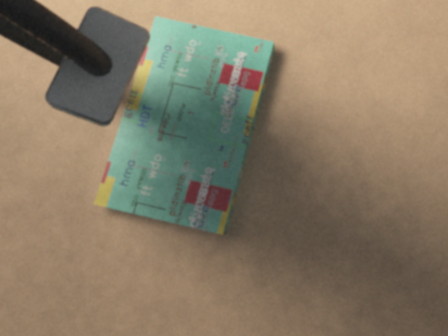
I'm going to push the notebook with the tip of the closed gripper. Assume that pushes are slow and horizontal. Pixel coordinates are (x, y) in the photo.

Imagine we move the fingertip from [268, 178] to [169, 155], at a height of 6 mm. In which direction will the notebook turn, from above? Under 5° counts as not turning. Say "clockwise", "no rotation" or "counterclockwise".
clockwise
